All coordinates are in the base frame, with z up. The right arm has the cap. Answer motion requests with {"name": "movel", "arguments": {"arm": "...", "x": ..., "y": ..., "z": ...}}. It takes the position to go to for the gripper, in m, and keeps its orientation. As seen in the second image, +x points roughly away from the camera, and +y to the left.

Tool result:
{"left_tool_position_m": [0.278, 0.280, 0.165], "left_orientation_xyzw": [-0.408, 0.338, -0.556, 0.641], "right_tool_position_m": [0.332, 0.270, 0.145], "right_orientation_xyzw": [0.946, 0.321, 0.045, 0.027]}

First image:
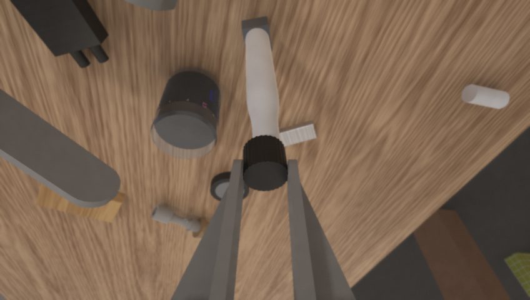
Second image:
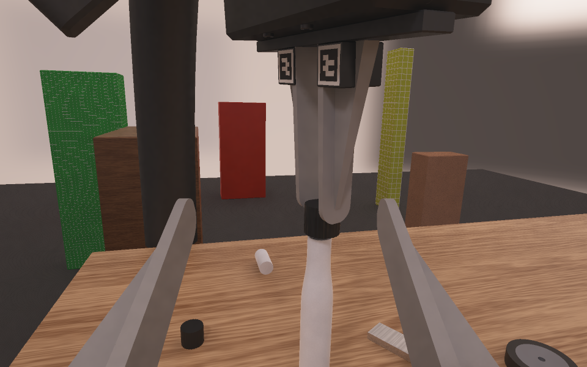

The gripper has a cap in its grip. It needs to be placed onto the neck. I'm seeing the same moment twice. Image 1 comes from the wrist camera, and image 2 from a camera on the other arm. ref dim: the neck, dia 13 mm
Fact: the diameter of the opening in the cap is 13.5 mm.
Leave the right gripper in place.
{"name": "movel", "arguments": {"arm": "right", "x": 0.332, "y": 0.270, "z": 0.145}}
